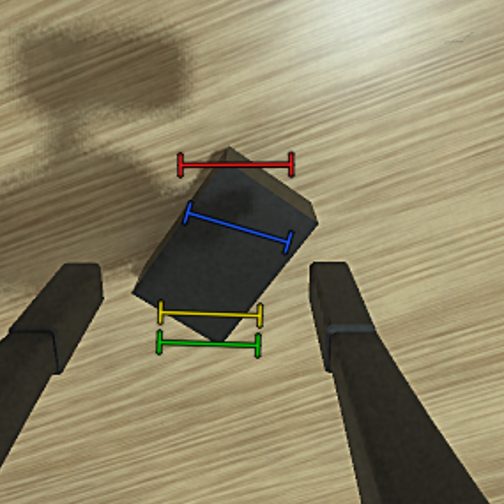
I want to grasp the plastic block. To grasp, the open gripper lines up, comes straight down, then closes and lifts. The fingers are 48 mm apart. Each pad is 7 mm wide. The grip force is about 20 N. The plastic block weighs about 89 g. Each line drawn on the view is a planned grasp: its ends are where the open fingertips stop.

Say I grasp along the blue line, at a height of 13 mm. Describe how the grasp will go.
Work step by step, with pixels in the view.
Open fingertips: (187, 212) and (288, 242)
Way in: a finger hits the plastic block at (298, 248).
Answer: A finger hits the plastic block on the way in.
